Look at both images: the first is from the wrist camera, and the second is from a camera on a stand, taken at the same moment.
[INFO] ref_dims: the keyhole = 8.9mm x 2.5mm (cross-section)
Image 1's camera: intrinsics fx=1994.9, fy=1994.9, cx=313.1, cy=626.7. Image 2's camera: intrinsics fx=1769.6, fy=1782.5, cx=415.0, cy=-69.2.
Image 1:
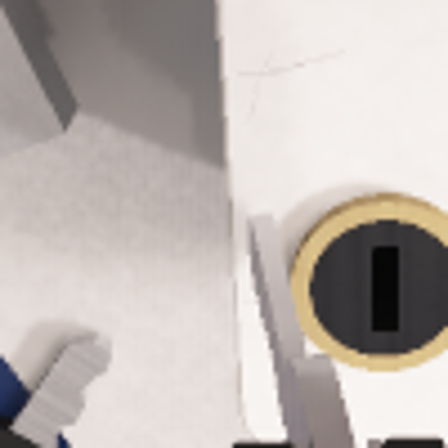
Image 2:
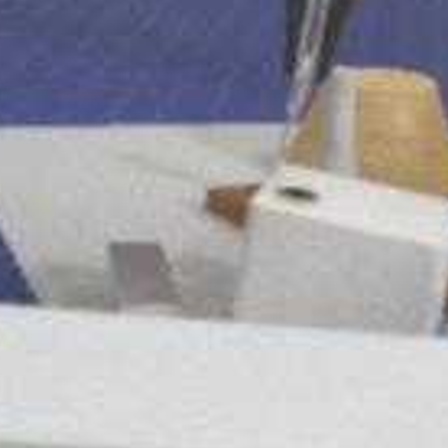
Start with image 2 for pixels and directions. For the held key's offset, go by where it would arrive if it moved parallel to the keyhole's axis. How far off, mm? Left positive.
10.4 mm

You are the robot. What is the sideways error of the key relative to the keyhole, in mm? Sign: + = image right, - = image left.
-10.4 mm

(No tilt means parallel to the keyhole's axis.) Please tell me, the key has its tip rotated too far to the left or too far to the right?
Too far to the left.

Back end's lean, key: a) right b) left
a

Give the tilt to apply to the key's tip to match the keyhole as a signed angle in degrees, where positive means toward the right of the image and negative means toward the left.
+6.7°

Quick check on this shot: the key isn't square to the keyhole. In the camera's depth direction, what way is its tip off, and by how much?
Away from the camera, 9.4°

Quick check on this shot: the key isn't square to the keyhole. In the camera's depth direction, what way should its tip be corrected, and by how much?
Toward the camera, 9.4°

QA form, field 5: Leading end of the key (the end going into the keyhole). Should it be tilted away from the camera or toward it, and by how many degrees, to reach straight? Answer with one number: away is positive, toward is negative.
-9.4°

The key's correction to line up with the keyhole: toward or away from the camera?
Toward

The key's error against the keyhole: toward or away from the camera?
Away
